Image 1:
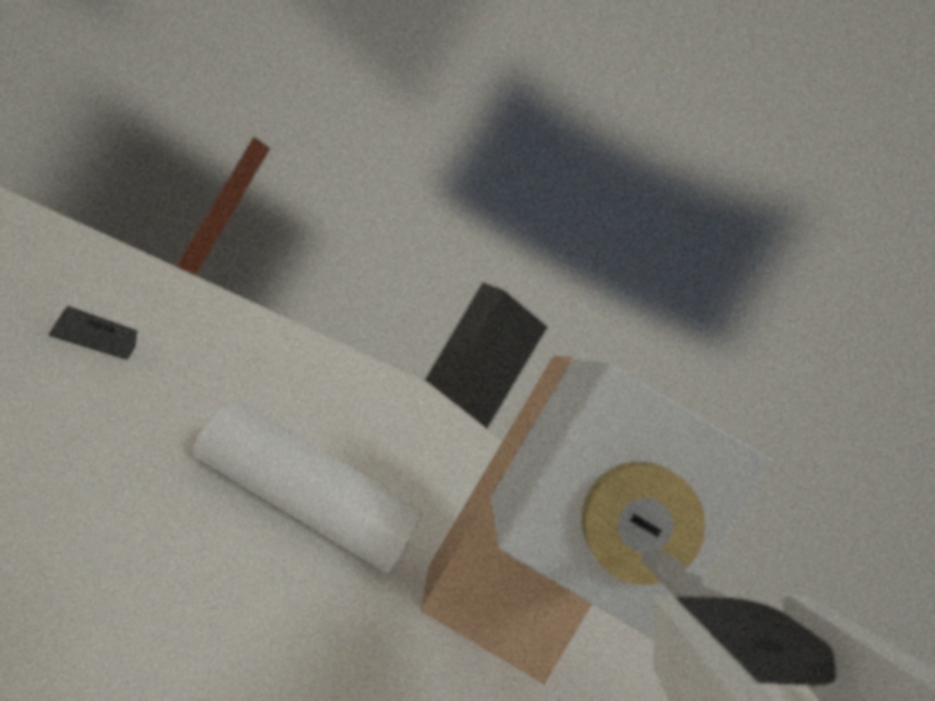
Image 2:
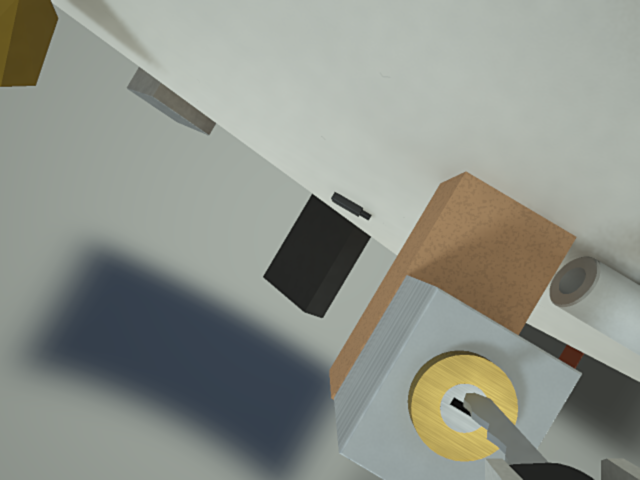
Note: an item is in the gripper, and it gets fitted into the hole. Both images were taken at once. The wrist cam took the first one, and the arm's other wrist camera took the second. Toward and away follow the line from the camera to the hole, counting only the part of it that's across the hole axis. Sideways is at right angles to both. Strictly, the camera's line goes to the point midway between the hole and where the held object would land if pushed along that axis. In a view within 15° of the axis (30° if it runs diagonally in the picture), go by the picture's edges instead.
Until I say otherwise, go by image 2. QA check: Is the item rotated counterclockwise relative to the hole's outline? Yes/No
Yes
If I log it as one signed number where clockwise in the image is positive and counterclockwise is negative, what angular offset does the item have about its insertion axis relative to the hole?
-31°
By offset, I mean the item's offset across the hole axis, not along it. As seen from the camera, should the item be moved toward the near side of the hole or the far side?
far
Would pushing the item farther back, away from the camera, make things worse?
No
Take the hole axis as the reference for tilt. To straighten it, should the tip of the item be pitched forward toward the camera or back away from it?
The tip should be pitched back away from the camera.
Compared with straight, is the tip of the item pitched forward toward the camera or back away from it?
The tip is pitched forward toward the camera.
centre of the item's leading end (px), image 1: (652, 553)
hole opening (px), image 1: (645, 525)
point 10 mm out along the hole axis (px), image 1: (664, 543)
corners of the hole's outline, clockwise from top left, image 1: (633, 512), (662, 529), (657, 538), (628, 521)
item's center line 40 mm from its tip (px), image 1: (758, 648)
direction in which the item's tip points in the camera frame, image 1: [0.06, 0.14, 0.99]
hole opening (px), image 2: (464, 408)
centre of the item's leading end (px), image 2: (470, 396)
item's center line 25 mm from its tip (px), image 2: (526, 464)
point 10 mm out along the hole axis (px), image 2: (479, 426)
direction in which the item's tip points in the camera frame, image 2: [-0.06, -0.14, 0.99]
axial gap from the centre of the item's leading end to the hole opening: 4.0 mm
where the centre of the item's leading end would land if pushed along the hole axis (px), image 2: (464, 390)
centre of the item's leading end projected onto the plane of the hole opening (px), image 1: (645, 545)
